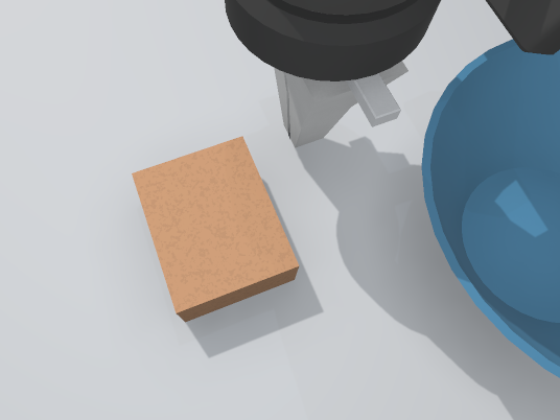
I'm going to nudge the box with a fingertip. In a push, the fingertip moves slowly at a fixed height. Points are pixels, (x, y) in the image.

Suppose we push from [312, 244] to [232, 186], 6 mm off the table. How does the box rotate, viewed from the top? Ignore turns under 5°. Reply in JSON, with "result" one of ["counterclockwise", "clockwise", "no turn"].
{"result": "counterclockwise"}

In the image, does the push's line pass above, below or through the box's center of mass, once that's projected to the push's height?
Above it

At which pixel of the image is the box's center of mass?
[214, 227]

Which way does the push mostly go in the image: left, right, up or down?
left
